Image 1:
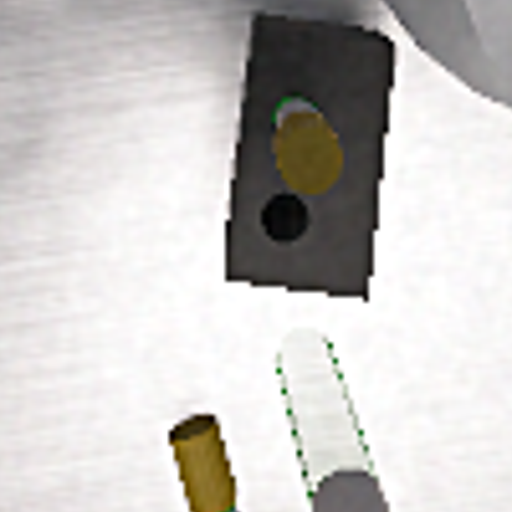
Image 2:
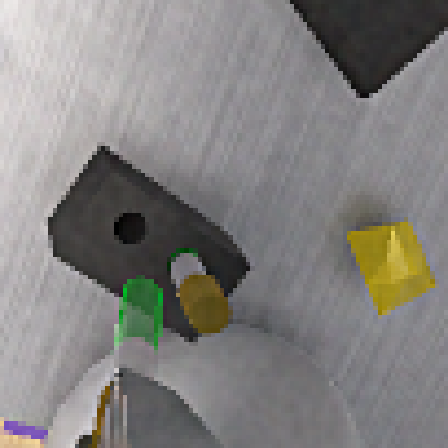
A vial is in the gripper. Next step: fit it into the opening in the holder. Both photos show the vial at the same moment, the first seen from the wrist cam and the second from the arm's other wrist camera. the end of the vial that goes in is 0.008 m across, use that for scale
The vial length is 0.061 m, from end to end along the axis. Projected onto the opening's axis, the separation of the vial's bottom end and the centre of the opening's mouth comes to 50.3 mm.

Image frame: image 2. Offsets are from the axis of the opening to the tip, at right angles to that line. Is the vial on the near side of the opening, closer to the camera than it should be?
Yes
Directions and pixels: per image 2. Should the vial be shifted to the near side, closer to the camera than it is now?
No
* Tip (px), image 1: (303, 353)
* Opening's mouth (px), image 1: (285, 218)
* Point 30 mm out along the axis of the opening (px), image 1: (294, 270)
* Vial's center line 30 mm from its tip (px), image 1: (348, 505)
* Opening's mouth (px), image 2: (130, 228)
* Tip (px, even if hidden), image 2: (142, 294)
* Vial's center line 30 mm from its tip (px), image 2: (134, 359)
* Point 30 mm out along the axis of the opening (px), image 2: (147, 269)
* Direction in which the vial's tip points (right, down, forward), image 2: [-0.04, -0.43, 0.90]
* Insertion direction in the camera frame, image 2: [-0.22, -0.42, 0.88]
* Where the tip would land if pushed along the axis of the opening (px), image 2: (114, 220)
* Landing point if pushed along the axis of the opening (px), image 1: (285, 244)
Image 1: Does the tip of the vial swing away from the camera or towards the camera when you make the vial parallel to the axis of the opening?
Away
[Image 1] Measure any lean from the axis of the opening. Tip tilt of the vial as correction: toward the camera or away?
As correction, the tip should be tilted 10° away from the camera.
